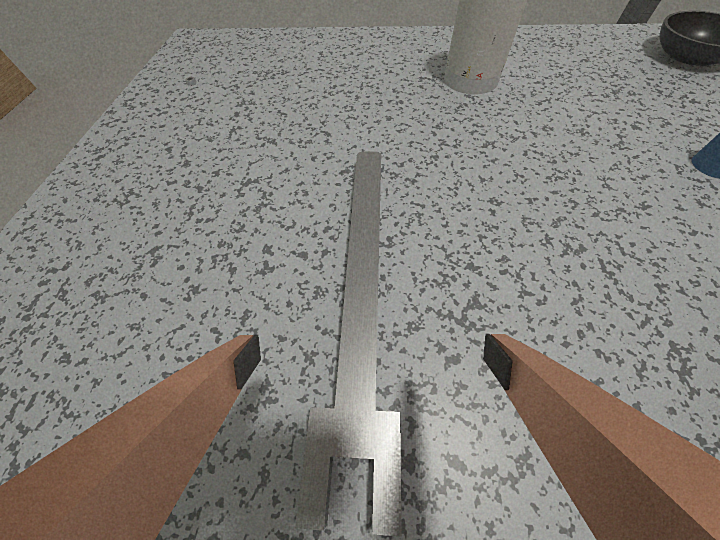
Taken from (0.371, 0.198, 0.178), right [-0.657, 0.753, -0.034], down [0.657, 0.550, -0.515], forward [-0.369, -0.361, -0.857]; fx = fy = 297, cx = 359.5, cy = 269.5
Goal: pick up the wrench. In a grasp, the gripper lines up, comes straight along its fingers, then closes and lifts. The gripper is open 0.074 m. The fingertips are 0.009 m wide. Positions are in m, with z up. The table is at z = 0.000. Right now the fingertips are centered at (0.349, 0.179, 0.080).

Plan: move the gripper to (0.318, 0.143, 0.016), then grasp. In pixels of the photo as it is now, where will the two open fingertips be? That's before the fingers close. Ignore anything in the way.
(297, 300) and (421, 299)

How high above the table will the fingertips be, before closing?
0.016 m

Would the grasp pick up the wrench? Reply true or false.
false

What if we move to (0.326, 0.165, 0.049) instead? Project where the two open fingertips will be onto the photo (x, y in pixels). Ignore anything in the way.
(300, 311) and (459, 310)

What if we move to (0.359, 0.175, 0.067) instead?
(245, 370) and (448, 370)

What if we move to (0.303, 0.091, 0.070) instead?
(229, 180) and (369, 177)

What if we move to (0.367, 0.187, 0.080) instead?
(232, 409) and (480, 410)
